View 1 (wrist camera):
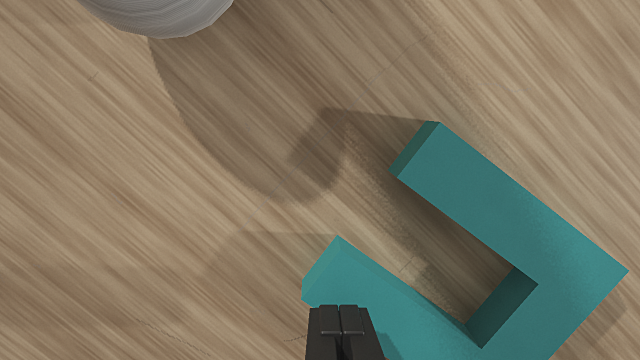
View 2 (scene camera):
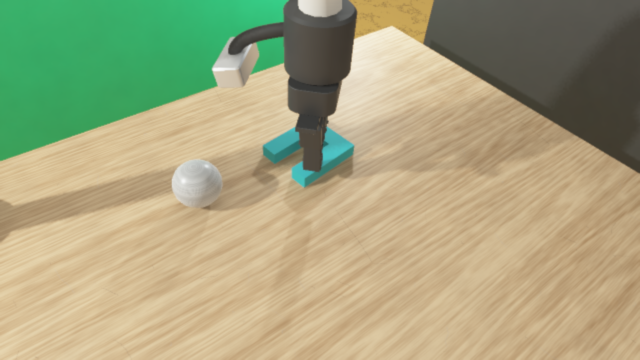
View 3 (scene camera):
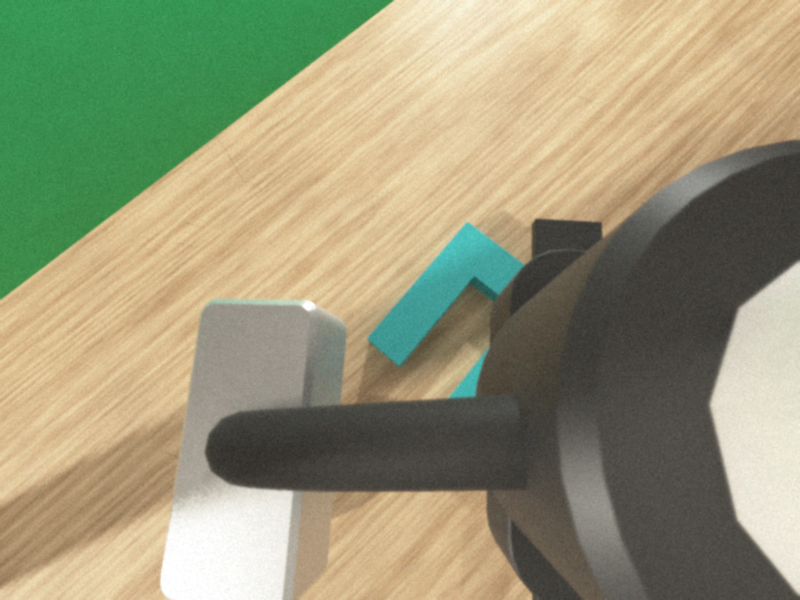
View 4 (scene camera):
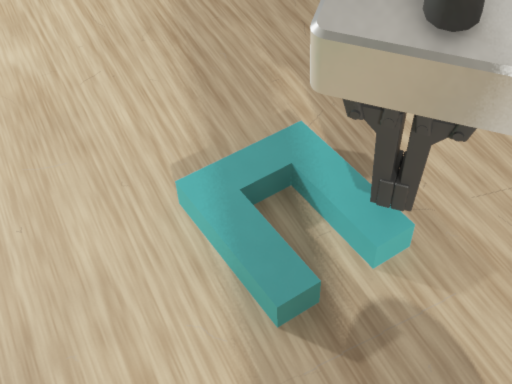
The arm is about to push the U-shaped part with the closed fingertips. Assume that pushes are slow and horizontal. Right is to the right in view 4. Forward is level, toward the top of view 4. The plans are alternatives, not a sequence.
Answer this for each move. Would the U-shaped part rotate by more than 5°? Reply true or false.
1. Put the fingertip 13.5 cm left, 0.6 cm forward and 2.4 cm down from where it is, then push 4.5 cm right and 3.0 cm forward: true
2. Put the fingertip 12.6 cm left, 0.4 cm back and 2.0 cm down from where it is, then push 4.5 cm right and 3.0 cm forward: true
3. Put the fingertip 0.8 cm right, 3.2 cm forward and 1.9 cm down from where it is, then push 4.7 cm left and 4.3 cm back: true
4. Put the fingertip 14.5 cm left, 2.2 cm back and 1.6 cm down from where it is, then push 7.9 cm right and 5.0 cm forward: true
